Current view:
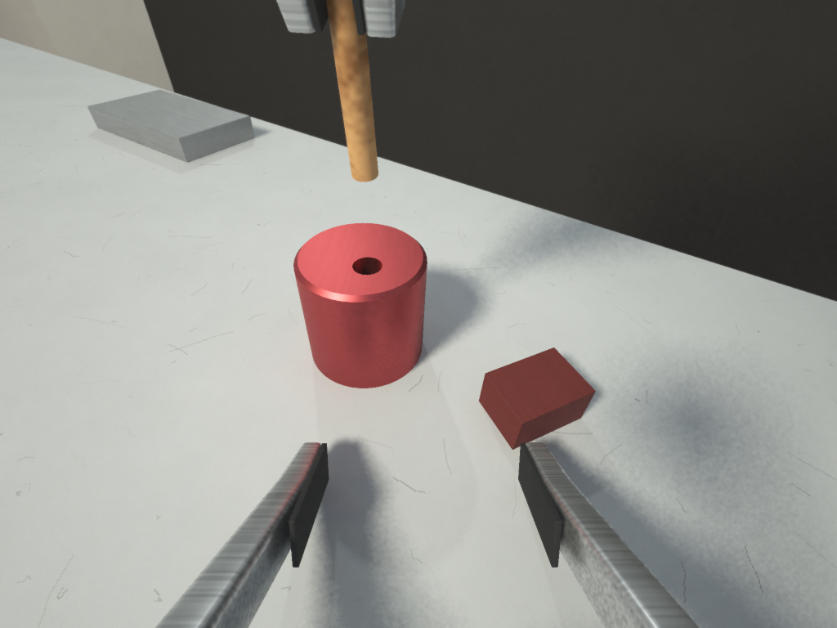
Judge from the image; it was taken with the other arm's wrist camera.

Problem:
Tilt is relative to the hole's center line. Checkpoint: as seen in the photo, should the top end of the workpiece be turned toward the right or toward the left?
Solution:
right
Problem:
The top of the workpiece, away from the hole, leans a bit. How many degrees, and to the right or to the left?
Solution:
3° to the left
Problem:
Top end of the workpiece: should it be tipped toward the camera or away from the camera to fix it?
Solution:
away
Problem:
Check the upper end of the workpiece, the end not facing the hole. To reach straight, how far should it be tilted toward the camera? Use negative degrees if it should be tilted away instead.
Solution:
-8°
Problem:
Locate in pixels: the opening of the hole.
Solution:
[367, 265]
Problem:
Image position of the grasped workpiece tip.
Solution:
[365, 174]
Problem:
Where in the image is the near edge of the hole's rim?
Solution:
[367, 274]
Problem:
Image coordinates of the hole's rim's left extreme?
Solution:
[352, 266]
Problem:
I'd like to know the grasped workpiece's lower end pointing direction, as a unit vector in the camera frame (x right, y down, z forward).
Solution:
[0.00, 0.63, 0.78]
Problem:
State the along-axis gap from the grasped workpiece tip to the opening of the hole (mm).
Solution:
35.5
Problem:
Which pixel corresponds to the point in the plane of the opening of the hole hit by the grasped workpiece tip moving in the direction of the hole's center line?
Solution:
[370, 266]
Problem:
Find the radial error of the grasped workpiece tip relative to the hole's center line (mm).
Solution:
1.1
